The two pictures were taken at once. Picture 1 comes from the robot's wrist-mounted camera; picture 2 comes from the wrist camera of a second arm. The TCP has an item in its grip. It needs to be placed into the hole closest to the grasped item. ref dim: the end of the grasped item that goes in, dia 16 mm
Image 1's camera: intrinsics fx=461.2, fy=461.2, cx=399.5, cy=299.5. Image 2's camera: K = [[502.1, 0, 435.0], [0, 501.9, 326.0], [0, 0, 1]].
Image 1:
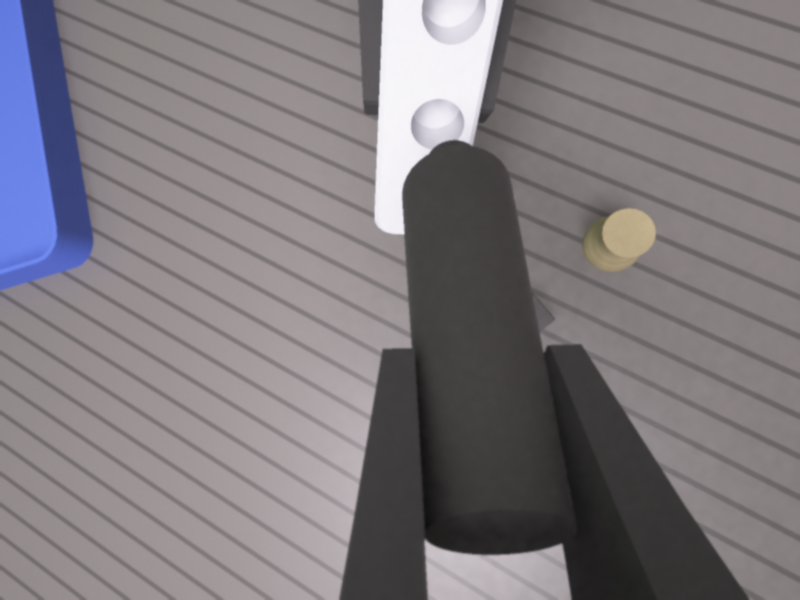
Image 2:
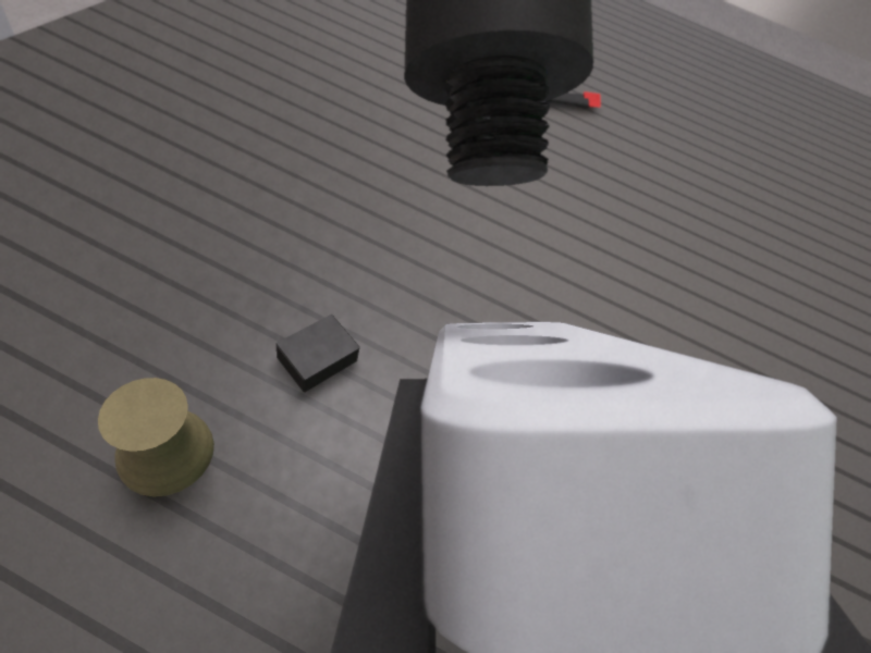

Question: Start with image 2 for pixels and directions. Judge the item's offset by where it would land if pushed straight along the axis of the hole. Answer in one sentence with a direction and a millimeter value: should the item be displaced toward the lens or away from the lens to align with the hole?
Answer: It should be displaced 2 mm away from the lens.
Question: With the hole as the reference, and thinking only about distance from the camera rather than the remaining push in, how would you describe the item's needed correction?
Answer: Further from the camera
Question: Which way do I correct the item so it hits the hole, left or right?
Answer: right
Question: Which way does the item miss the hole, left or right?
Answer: left
